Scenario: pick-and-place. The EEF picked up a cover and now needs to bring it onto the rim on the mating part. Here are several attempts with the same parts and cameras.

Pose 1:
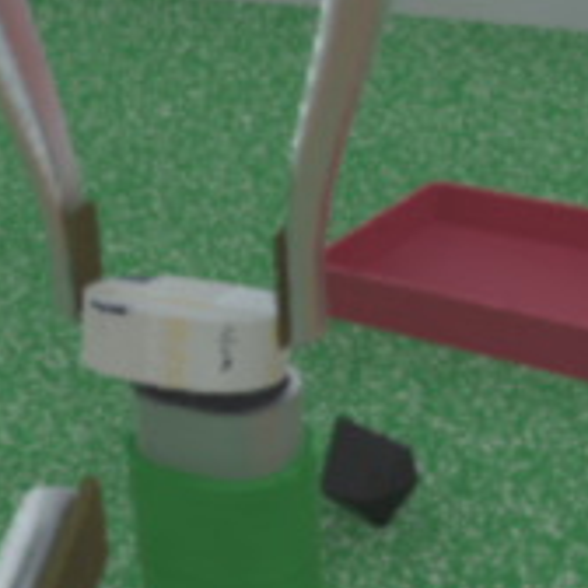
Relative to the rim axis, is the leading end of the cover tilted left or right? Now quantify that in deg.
left, 8 degrees
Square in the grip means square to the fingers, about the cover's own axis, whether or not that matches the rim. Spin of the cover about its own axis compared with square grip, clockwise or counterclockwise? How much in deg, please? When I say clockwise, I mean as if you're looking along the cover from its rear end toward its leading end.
0 degrees
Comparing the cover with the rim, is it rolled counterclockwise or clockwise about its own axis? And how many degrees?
counterclockwise, 8 degrees
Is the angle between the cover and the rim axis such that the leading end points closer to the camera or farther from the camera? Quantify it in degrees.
closer, 11 degrees

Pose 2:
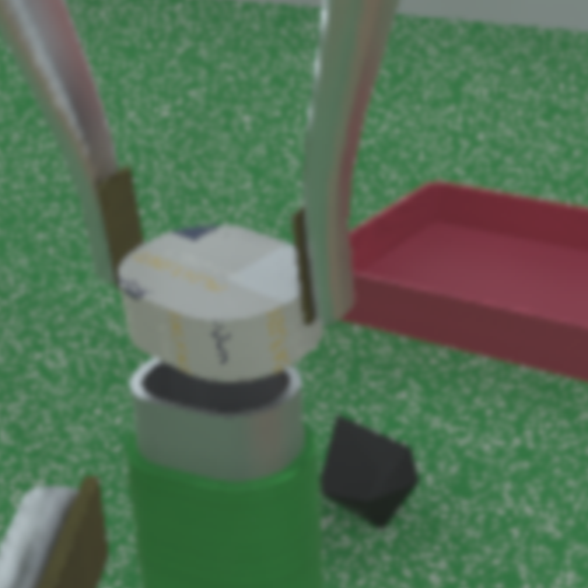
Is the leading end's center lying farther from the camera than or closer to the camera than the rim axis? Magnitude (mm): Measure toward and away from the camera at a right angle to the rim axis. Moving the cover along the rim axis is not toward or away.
farther, 4 mm
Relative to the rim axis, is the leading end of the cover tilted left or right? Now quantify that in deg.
right, 3 degrees
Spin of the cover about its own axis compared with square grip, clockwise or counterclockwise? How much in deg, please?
clockwise, 15 degrees
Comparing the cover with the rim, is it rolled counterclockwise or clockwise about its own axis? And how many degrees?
clockwise, 15 degrees
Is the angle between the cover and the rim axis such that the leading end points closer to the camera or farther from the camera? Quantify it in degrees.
farther, 5 degrees

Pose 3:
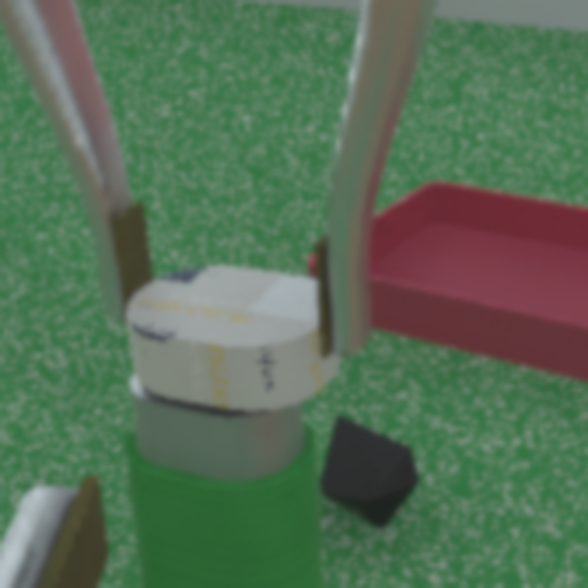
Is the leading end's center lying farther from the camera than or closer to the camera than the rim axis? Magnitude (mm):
closer, 1 mm
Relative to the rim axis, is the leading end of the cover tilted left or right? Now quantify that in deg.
right, 1 degree
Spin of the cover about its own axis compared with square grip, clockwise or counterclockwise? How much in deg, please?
0 degrees
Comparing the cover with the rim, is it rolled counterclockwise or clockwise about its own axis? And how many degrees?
counterclockwise, 4 degrees
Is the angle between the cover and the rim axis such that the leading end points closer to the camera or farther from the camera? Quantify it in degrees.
farther, 2 degrees

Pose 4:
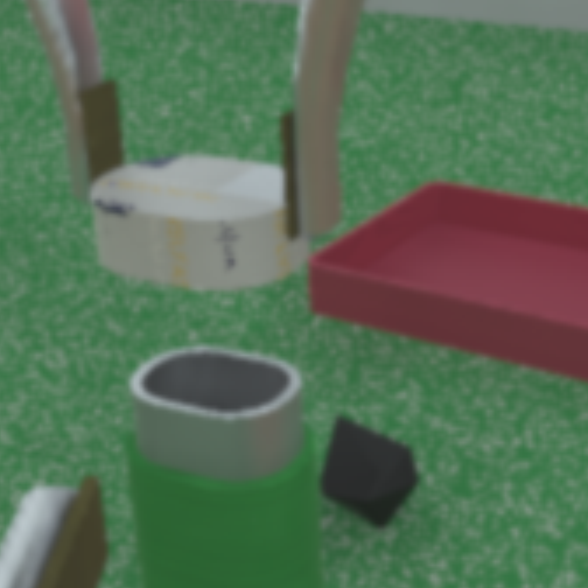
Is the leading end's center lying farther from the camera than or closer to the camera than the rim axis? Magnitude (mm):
0 mm
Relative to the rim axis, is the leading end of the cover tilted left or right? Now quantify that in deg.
0 degrees
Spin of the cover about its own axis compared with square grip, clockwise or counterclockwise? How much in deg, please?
0 degrees
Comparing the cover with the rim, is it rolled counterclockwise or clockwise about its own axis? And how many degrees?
0 degrees
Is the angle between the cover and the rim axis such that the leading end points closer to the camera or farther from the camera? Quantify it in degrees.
0 degrees

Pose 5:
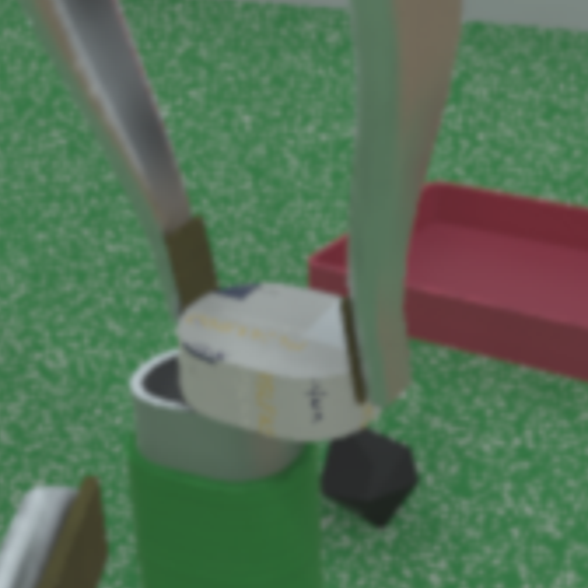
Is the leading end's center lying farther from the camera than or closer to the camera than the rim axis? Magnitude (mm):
closer, 8 mm
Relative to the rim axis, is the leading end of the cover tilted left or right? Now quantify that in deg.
left, 2 degrees
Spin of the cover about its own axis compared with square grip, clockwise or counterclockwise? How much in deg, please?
counterclockwise, 12 degrees
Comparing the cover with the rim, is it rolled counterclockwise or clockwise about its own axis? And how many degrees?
0 degrees
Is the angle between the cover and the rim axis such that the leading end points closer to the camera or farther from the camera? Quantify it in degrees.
farther, 4 degrees

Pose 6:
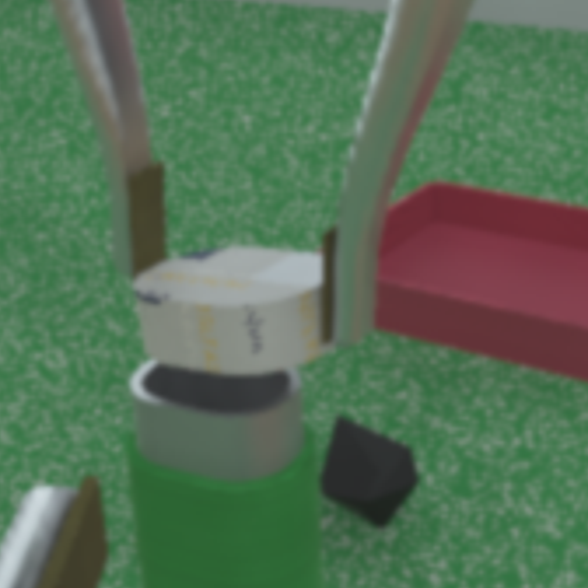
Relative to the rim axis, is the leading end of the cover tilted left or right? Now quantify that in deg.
right, 4 degrees
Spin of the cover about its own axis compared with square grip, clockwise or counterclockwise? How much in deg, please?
clockwise, 4 degrees
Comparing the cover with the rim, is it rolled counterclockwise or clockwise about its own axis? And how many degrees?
clockwise, 6 degrees
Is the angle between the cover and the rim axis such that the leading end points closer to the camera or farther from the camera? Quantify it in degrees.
closer, 6 degrees

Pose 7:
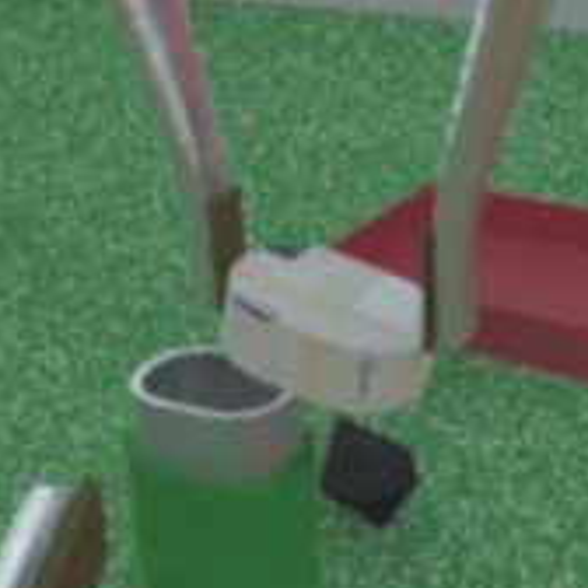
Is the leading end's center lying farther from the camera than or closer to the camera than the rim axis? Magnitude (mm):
closer, 8 mm
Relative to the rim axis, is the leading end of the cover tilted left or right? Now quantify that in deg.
left, 12 degrees
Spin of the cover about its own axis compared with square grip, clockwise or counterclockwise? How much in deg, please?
0 degrees
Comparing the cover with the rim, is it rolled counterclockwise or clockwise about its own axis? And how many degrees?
0 degrees
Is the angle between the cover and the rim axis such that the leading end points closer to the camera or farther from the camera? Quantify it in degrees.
farther, 6 degrees

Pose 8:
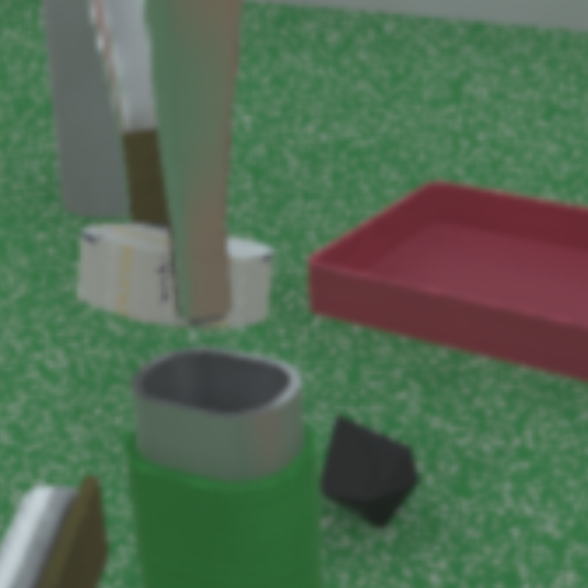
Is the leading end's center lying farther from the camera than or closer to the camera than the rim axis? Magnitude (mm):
farther, 10 mm
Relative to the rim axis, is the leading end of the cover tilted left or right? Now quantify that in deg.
left, 10 degrees
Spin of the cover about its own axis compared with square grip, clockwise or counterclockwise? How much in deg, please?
counterclockwise, 24 degrees
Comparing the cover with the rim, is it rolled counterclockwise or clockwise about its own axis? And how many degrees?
clockwise, 19 degrees
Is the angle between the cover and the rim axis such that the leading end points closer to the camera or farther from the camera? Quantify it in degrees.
closer, 14 degrees
